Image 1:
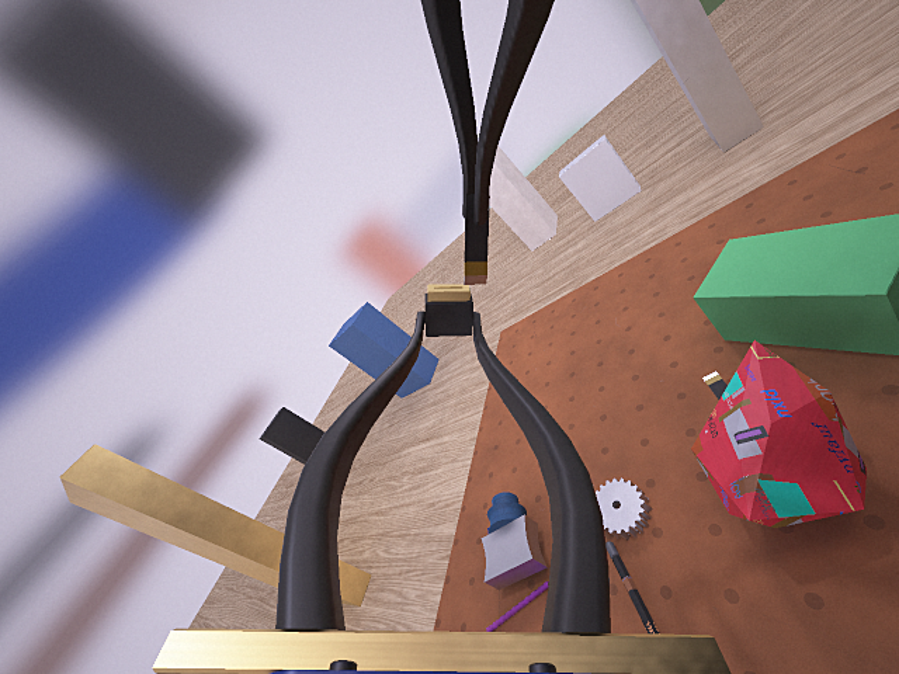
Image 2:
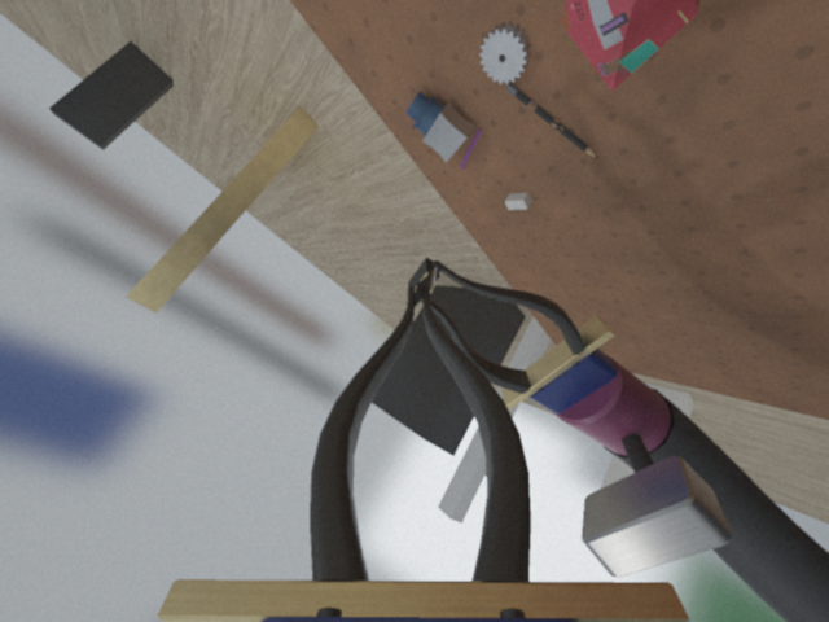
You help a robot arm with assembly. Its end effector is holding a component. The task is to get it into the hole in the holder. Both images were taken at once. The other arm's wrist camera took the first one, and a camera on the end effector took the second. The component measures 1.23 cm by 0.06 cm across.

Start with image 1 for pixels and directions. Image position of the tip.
(475, 284)
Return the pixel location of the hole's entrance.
(448, 287)
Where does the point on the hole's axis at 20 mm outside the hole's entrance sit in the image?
(449, 244)
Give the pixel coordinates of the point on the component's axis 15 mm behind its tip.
(476, 250)
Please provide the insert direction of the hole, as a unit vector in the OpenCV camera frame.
[-0.01, 0.82, 0.57]
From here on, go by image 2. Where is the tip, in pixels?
(435, 277)
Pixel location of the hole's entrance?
(423, 290)
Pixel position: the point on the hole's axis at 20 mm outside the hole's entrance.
(422, 307)
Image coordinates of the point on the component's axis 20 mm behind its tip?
(425, 286)
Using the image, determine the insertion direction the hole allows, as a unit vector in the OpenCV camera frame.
[0.04, -0.54, 0.84]
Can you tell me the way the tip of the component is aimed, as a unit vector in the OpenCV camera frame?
[0.31, -0.34, 0.89]
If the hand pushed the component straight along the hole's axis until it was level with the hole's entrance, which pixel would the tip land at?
(435, 276)
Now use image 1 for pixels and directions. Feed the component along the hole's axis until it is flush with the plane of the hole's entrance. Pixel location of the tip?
(475, 287)
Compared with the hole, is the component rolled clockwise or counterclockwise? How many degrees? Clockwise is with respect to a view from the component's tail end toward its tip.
27° counterclockwise
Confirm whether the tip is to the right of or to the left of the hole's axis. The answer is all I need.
Right
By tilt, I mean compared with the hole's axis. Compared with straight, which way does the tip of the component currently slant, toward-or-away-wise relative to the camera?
Toward the camera
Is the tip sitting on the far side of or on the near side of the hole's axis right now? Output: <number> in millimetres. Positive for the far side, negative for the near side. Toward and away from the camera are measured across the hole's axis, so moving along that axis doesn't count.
+0.7
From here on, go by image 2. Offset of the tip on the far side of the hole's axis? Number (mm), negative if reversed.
-9.7
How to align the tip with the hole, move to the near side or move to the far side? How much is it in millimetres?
9.7 mm to the far side
